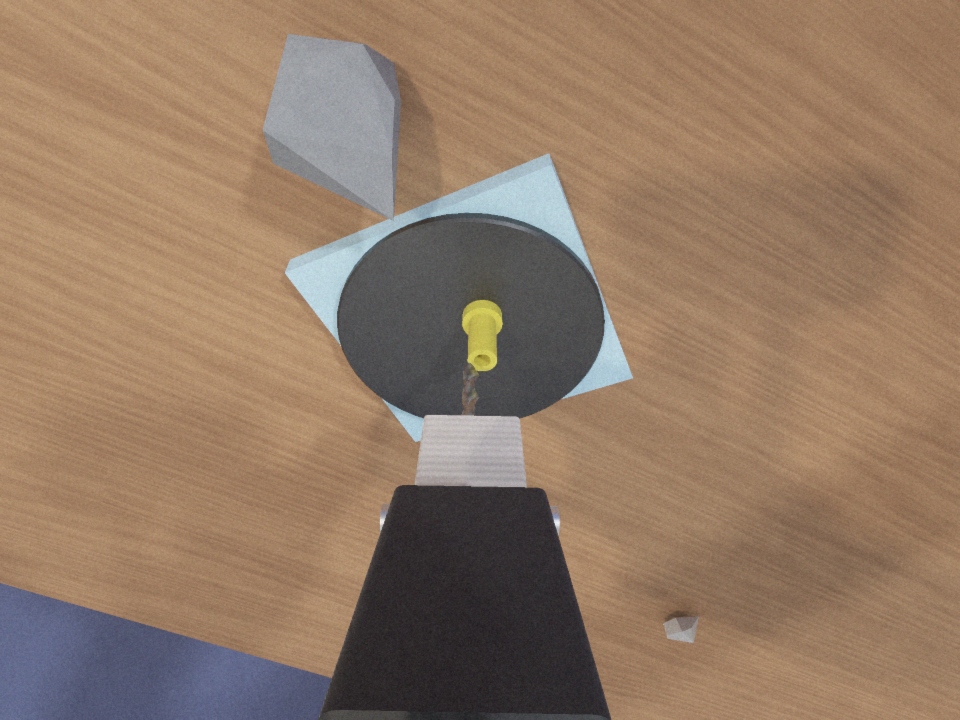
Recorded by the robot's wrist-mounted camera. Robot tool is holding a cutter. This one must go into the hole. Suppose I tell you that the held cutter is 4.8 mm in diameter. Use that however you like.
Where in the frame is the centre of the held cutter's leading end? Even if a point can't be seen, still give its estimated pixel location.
[471, 368]

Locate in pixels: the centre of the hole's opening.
[482, 360]

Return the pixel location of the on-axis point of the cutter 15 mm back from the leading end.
[470, 394]

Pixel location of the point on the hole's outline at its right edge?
[490, 360]

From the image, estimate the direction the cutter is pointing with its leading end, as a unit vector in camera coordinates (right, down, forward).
[0.01, -0.46, 0.89]

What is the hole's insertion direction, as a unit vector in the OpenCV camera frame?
[0.01, -0.66, 0.75]

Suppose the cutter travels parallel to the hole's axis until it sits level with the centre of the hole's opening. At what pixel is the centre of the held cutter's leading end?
[471, 360]

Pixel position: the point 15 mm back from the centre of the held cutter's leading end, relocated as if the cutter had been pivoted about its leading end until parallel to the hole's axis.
[470, 405]

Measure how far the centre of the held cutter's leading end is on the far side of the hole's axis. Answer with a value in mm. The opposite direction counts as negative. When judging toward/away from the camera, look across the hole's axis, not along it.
-0.1

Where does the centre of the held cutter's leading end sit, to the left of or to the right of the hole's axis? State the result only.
Left

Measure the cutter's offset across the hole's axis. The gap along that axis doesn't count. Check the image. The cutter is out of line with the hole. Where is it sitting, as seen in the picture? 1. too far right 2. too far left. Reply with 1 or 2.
2

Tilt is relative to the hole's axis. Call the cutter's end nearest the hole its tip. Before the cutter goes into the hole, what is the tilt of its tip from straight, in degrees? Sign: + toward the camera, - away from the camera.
-14°
